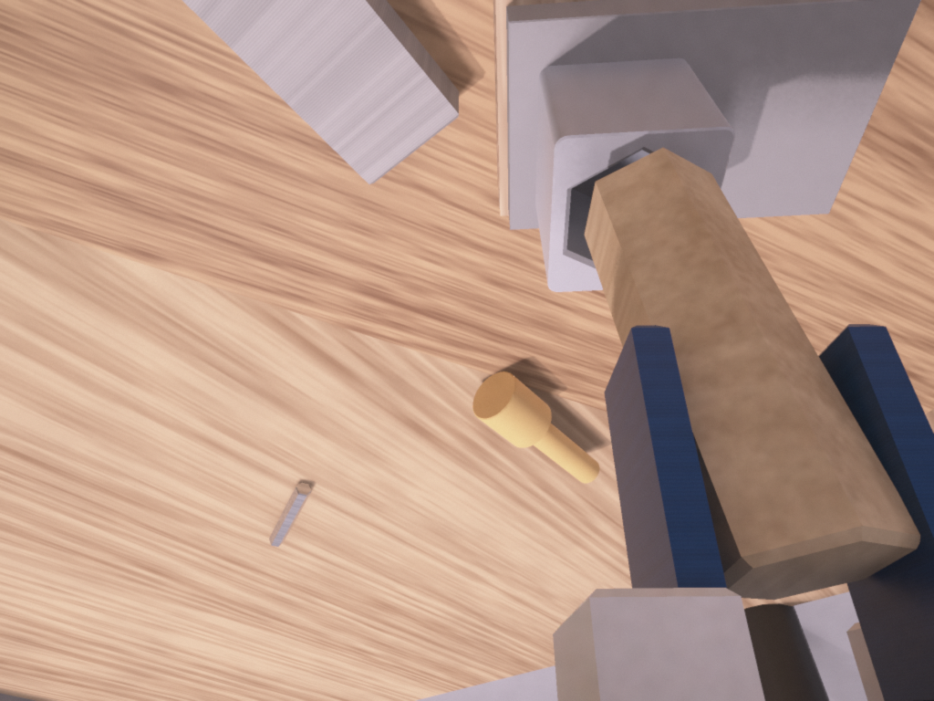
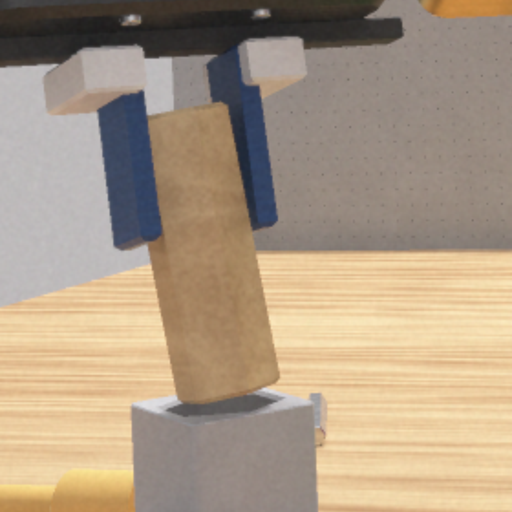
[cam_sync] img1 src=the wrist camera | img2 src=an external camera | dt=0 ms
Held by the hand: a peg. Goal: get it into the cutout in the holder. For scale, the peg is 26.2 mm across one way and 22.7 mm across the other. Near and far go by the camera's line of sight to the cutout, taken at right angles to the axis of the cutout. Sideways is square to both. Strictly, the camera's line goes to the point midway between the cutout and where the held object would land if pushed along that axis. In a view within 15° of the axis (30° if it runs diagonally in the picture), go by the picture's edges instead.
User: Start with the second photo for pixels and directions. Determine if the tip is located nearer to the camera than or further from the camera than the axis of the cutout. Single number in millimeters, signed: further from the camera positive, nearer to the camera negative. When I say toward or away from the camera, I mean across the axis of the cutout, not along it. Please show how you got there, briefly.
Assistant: The second photo: tip at (229,393), cutout at (221,402)
The first photo: tip at (643,201), cutout at (632,219)
Let g be the gap along the axis, d the offset away from the second photo's camera, and s the offset to the right in the second photo
s ≈ 2.2 mm
In the second photo it looks 2.2 mm out along the axis: 0.98 g + 0.2 d = 2.2
In the first photo it looks 3.2 mm across the axis (right is positive): -0.75 d - 0.66 s = 3.2
Solving: g = 3.5 mm, d = -6.2 mm
So: -6.2

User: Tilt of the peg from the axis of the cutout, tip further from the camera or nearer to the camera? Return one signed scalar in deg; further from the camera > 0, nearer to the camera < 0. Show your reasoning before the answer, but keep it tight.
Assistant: If it were straight, the peg would be seen about 79° from end-on
It's seen about 83° from end-on
Its back end leans 83 - 79 = 4° further from the camera, so its tip points nearer to the camera
So: -4

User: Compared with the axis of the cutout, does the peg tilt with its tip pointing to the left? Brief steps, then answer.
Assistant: Tip at (229,393)
50 mm back along its center line: (192,199)
If it were straight, that would be at (221,196)
The difference has a component of 29.8 px to the left
At about 4.06 px/mm, that's 29.8 / 4.06 = 7.3 mm
Its back end leans asin(7.3 / 50) = 8° that way, so its tip points to the right
So: no

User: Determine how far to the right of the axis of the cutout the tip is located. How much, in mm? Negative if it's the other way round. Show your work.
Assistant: Tip at (229,393), cutout at (221,402)
Gap along the axis ≈ 3.5 mm
Pushed straight in, it lands at (230,406)
Its miss has a component of 8.7 px to the right
Scale that way ≈ 4.04 px/mm
Offset = 8.7 / 4.04 = 2.2 mm
So: 2.2

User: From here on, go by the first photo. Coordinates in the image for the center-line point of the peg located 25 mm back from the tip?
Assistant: (685,293)

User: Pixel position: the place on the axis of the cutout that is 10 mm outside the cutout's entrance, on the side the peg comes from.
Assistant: (642,248)

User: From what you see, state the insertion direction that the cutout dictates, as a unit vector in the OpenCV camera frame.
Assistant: [0.00, -0.71, 0.70]

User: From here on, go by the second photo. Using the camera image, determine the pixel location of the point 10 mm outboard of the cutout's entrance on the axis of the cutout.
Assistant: (220,363)

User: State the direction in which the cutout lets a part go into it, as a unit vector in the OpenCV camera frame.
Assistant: [0.04, 1.00, 0.01]

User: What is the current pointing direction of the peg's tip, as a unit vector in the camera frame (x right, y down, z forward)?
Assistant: [0.20, 0.98, -0.02]

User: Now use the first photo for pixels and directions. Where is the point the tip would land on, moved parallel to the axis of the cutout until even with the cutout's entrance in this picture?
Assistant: (640,192)
